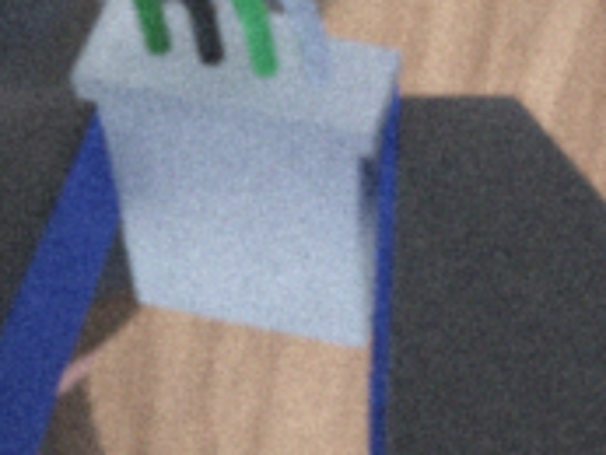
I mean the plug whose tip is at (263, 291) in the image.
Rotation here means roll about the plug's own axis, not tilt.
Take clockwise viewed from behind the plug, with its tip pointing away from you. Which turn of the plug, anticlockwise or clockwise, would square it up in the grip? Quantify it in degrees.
Anticlockwise, 13.5 deg
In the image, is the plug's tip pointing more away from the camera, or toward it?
Away
